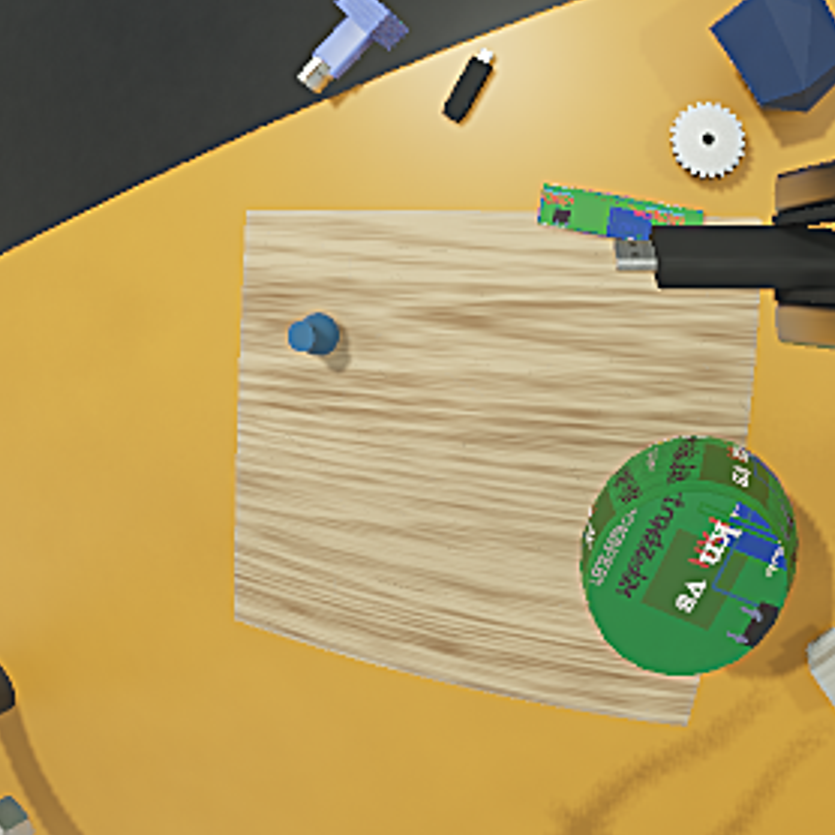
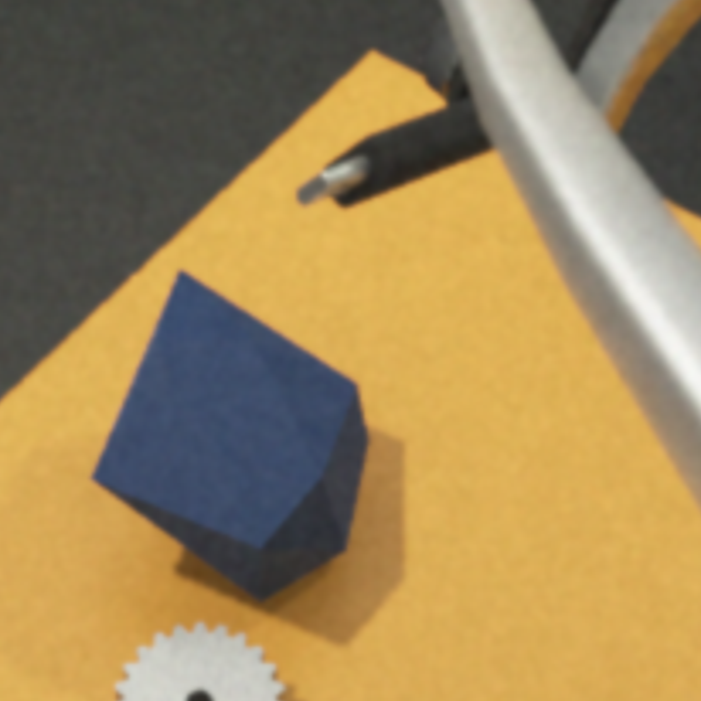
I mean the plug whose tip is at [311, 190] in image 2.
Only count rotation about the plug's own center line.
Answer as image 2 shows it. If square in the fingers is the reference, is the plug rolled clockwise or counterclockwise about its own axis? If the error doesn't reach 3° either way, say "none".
clockwise
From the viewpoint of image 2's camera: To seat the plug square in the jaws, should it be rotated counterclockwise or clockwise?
counterclockwise
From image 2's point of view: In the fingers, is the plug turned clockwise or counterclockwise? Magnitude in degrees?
clockwise, 32°
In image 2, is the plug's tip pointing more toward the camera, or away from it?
toward
